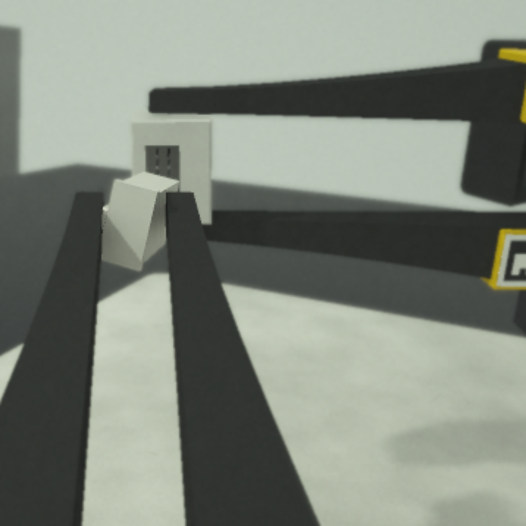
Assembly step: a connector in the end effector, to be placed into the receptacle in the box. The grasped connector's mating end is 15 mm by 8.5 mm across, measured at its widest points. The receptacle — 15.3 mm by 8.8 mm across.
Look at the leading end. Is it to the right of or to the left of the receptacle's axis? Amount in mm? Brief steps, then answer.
Leading end at (154, 207), receptacle at (162, 174)
Gap along the axis ≈ 21.1 mm
Pushed straight in, it lands at (157, 183)
Its miss has a component of 5.0 px to the left
Scale that way ≈ 3.89 px/mm
Offset = 5.0 / 3.89 = 1.3 mm
=> Left, 1.3 mm

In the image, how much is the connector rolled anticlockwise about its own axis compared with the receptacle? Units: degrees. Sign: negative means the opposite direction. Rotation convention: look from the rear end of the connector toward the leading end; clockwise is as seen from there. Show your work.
Across its leading end, its midline runs from (137, 202) to (172, 212)
Matched to the receptacle, that would run from (136, 207) to (173, 208)
So it's rolled about 13° clockwise
=> -13

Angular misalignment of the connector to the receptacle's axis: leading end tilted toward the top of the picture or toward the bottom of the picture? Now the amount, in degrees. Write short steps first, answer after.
Leading end at (154, 207)
20 mm back along its center line: (131, 223)
If it were straight, that would be at (151, 236)
The difference has a component of 12.6 px toward the top of the picture
At about 4.69 px/mm, that's 12.6 / 4.69 = 2.7 mm
Its rear end leans asin(2.7 / 20) = 8° that way, so its leading end points toward the bottom of the picture
=> Down, 8°

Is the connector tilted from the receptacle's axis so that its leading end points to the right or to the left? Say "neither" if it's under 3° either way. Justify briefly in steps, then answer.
Leading end at (154, 207)
20 mm back along its center line: (131, 223)
If it were straight, that would be at (151, 236)
The difference has a component of 20.4 px to the left
At about 4.95 px/mm, that's 20.4 / 4.95 = 4.1 mm
Its rear end leans asin(4.1 / 20) = 12° that way, so its leading end points to the right
=> Right

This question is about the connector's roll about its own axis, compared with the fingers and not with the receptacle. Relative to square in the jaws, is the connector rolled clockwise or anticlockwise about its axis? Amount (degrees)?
Clockwise, 13°

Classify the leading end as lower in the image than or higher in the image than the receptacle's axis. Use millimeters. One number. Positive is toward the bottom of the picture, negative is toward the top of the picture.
2.4

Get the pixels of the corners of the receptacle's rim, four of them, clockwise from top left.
(144, 145), (179, 145), (180, 203), (146, 203)

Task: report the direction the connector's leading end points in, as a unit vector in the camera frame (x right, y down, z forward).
[0.24, -0.16, 0.96]

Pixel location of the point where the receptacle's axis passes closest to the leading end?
(160, 197)
